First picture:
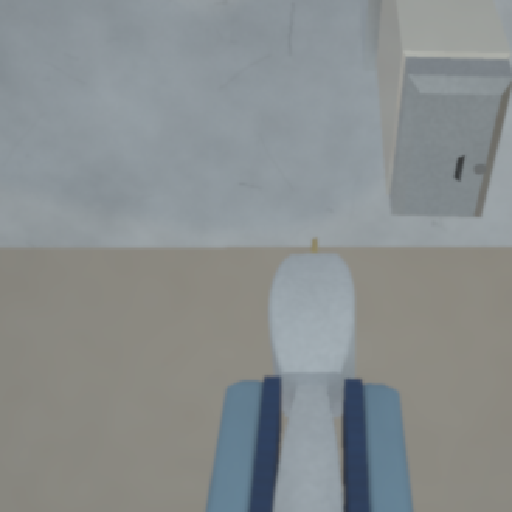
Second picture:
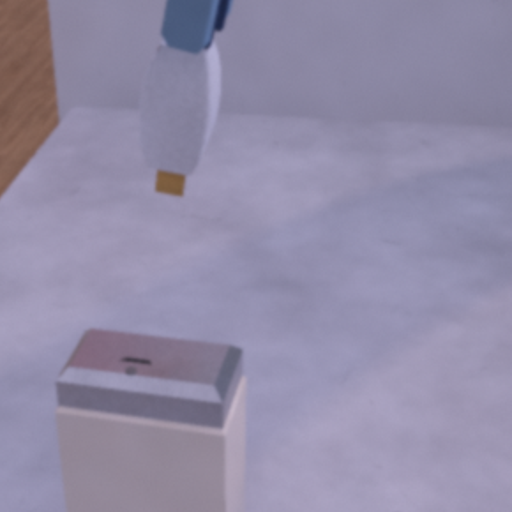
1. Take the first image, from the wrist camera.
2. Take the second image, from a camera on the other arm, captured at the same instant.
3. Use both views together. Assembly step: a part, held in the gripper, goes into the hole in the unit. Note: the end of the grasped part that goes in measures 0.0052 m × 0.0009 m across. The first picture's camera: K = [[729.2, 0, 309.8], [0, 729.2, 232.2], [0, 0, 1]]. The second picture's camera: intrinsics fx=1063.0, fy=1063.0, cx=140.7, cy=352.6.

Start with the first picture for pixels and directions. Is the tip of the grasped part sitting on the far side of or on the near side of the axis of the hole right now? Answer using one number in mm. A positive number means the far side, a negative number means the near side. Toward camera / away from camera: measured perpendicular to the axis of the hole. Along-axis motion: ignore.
-4

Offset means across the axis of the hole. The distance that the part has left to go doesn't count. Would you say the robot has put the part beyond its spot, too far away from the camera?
No

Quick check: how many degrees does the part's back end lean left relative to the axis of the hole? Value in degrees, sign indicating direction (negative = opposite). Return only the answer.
-1

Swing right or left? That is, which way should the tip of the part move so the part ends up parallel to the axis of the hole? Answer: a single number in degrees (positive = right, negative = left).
1

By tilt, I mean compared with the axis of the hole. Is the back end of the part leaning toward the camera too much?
Yes

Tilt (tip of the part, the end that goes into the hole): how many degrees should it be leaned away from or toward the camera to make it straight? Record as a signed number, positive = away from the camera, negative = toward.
-8°

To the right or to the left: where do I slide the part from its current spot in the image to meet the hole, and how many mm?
To the right, 23 mm
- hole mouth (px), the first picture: [459, 168]
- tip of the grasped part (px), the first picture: [315, 250]
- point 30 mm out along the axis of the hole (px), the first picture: [486, 306]
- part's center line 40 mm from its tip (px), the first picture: [310, 486]
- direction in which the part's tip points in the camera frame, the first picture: [0.02, -0.58, 0.81]
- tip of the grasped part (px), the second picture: [169, 193]
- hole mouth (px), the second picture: [136, 360]
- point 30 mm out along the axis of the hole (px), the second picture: [127, 201]
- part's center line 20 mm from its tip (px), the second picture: [182, 86]
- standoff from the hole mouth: 20 mm
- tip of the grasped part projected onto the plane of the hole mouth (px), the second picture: [172, 291]
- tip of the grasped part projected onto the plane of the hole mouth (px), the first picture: [317, 164]
